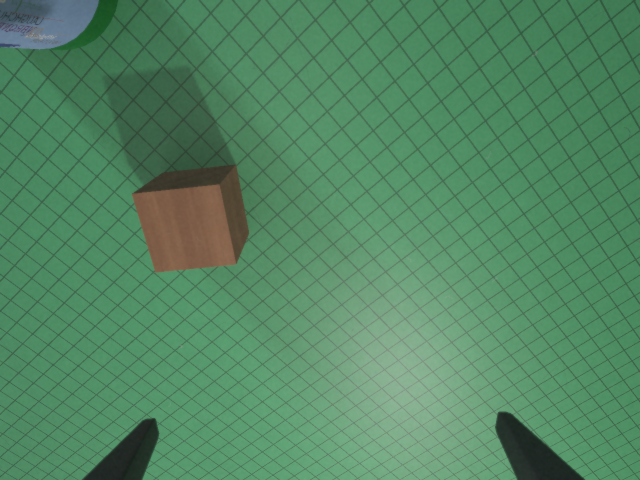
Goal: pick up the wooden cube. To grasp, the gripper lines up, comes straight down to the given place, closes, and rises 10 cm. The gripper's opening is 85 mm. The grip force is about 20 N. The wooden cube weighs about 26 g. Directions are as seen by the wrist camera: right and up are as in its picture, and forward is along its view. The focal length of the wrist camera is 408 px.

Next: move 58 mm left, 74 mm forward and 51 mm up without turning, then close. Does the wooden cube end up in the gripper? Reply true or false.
true

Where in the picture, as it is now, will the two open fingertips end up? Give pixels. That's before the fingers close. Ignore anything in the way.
[91, 229] and [287, 225]

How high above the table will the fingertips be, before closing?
25 mm

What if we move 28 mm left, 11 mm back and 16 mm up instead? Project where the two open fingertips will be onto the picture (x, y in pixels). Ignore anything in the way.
[15, 378] and [393, 371]

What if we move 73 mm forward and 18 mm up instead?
[225, 306] and [422, 302]
